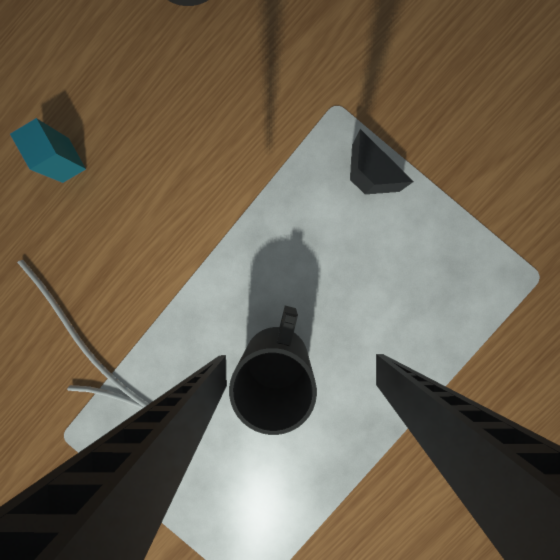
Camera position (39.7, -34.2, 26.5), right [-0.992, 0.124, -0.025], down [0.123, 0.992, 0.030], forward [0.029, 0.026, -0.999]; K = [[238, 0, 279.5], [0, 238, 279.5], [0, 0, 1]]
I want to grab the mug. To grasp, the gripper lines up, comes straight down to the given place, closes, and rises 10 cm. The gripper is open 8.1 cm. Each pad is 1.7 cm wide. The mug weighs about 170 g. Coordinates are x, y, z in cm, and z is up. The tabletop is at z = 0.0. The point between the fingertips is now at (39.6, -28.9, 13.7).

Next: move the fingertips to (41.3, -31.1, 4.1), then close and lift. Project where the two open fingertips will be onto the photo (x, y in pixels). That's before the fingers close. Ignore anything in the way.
(230, 307) and (316, 306)

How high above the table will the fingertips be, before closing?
4.1 cm

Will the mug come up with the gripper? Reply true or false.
true

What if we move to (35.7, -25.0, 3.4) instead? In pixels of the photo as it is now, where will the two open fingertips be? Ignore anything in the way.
(297, 361) and (380, 360)

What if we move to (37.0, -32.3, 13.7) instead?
(265, 302) and (417, 300)
